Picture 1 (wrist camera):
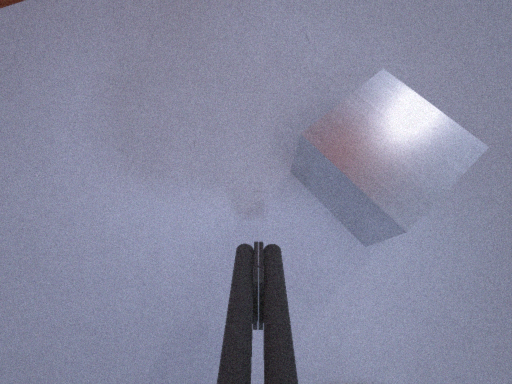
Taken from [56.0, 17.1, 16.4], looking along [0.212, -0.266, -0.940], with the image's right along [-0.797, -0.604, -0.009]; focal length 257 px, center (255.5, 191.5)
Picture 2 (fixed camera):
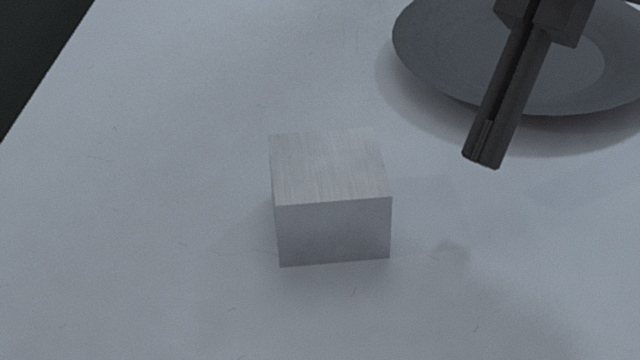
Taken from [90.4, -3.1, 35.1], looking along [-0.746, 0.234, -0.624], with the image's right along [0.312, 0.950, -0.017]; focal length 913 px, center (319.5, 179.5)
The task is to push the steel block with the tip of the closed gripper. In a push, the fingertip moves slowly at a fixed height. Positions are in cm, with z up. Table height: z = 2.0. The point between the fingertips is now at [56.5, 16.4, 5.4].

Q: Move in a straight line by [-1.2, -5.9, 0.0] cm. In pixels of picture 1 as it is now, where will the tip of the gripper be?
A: [356, 174]

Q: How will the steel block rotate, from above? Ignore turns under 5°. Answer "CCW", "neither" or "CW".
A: neither

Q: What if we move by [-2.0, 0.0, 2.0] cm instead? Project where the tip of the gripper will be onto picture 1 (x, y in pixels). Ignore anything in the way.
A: [309, 297]

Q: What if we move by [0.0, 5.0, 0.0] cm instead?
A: [175, 377]

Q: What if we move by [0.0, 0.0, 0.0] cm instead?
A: [258, 263]
